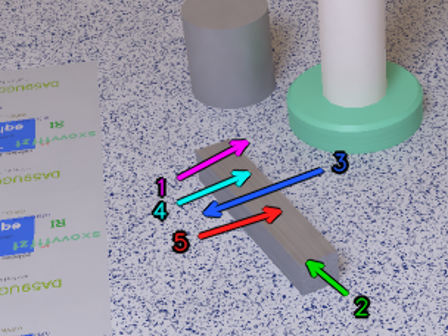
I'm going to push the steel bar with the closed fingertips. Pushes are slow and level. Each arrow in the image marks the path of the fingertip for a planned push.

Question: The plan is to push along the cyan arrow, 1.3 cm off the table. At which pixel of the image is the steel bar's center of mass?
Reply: [264, 213]

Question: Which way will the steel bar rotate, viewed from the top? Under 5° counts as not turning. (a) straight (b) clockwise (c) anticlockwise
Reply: b
